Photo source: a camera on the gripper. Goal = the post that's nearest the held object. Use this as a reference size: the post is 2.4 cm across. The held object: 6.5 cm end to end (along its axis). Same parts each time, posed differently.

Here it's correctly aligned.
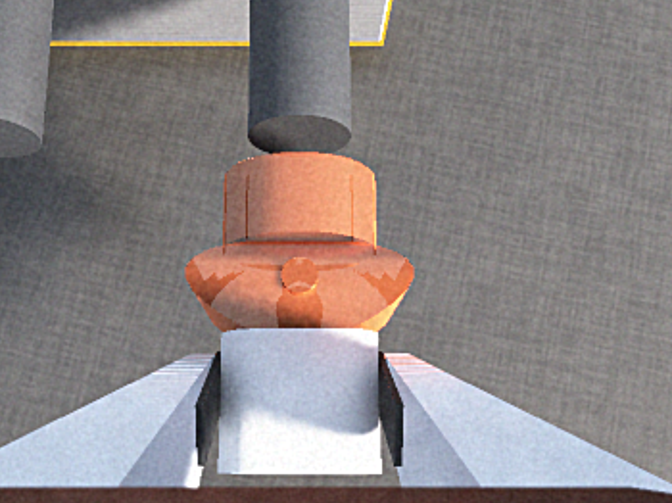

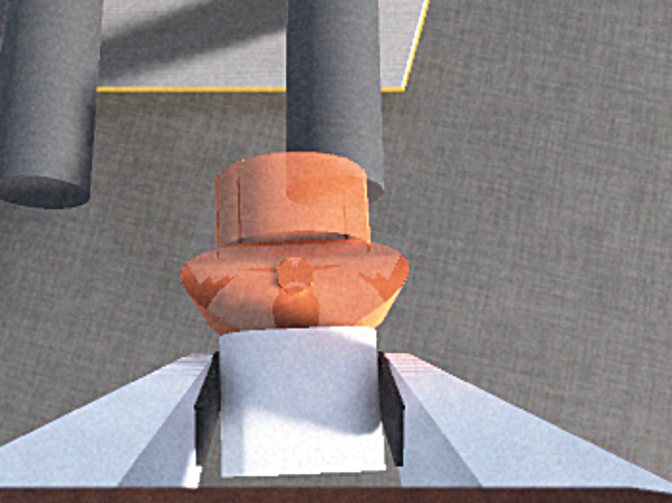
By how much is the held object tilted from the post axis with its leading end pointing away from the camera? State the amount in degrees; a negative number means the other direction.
-0.3
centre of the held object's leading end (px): (290, 180)
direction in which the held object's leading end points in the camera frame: [-0.04, -0.97, 0.24]

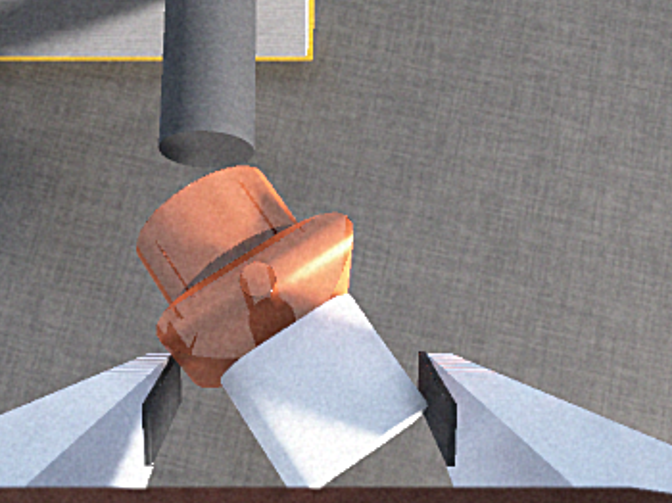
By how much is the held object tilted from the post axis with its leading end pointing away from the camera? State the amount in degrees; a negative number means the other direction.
11.2
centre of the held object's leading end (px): (201, 215)
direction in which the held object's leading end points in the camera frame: [-0.55, -0.78, 0.28]

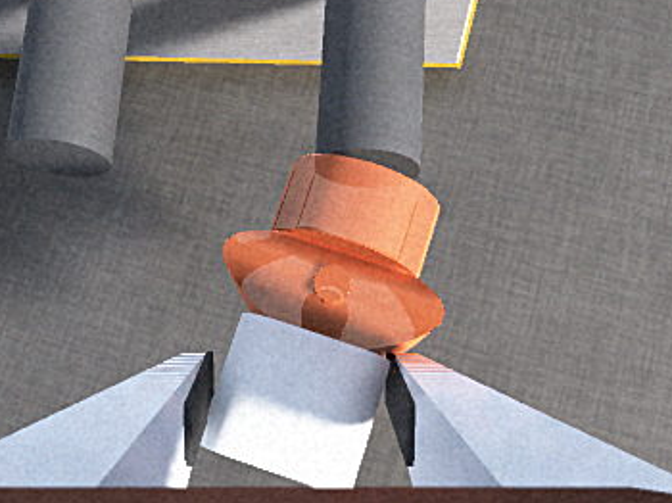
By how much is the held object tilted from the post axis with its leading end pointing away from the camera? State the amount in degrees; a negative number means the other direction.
-0.8
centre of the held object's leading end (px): (366, 188)
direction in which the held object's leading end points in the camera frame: [0.32, -0.93, 0.18]

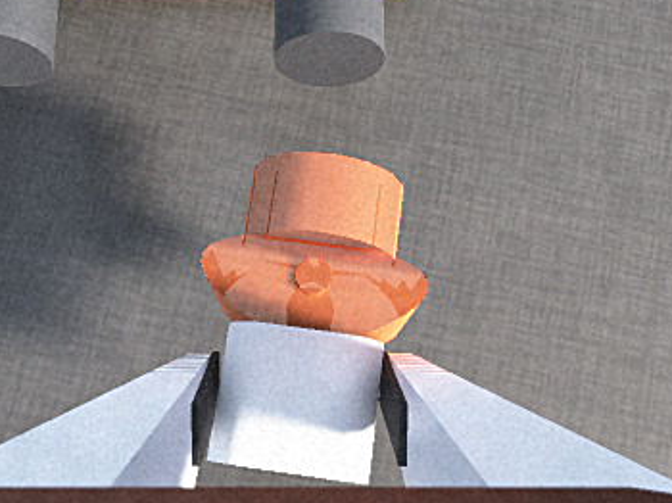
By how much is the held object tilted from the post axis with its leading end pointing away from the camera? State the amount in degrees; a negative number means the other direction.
1.1
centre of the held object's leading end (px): (328, 182)
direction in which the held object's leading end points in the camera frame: [0.14, -0.96, 0.23]
